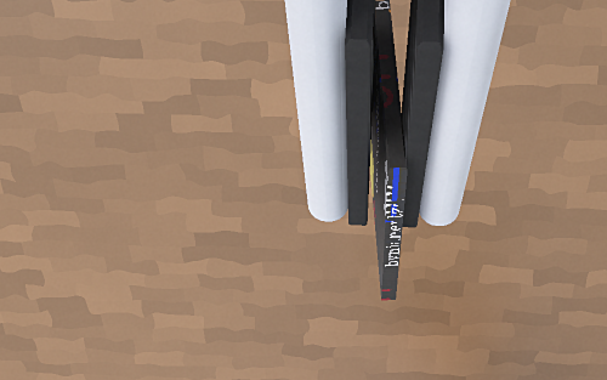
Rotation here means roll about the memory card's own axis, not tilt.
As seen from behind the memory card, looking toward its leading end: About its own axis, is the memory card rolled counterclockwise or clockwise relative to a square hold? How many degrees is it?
counterclockwise, 6°
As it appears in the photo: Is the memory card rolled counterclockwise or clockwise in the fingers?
counterclockwise
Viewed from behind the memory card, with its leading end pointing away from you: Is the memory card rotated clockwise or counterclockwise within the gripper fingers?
counterclockwise
